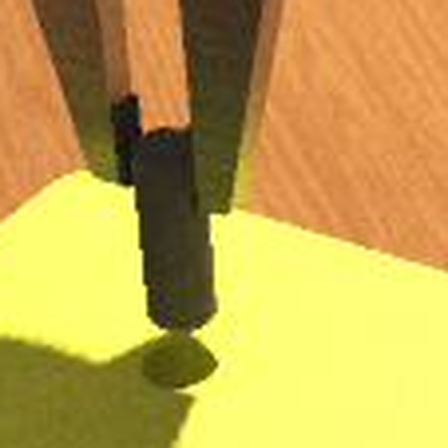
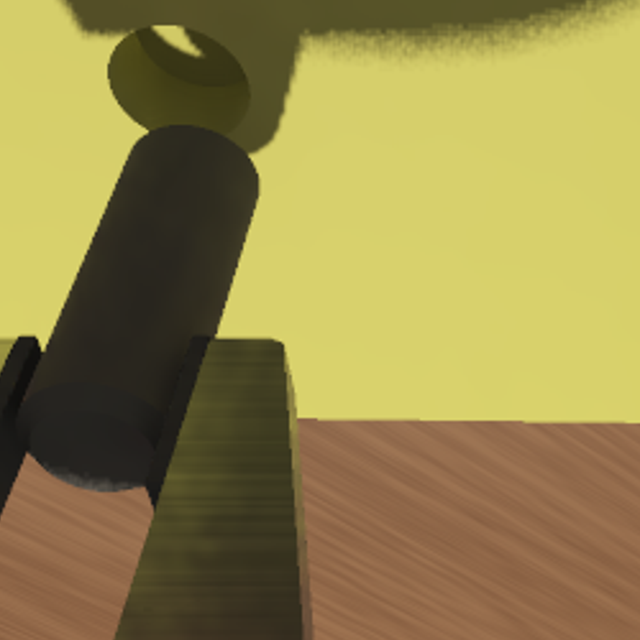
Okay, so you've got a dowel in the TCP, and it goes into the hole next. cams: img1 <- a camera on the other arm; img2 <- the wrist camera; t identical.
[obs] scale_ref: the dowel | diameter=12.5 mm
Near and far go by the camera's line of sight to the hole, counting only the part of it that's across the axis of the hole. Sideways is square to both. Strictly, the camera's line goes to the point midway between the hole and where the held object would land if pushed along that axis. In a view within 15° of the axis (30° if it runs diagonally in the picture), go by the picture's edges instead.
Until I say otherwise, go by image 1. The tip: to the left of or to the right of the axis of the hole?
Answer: Right
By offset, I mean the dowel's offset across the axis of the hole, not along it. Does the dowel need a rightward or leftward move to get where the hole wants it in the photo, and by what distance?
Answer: Leftward, 1 mm
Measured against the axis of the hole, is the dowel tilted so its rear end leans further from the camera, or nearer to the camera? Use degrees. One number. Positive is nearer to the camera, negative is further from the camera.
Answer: 0
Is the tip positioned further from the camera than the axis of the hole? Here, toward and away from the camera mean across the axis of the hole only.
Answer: Yes
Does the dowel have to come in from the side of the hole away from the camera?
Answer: Yes
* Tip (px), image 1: [183, 317]
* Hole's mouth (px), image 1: [179, 365]
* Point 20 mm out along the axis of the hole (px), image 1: [170, 272]
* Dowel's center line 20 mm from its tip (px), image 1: [174, 223]
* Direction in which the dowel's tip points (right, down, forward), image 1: [-0.03, 0.82, 0.58]
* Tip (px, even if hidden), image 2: [197, 168]
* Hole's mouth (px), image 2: [179, 85]
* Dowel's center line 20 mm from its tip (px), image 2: [145, 309]
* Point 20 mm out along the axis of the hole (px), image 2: [126, 215]
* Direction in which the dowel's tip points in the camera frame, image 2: [0.00, -0.67, 0.74]
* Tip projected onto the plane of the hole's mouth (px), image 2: [211, 130]
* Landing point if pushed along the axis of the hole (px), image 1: [185, 345]
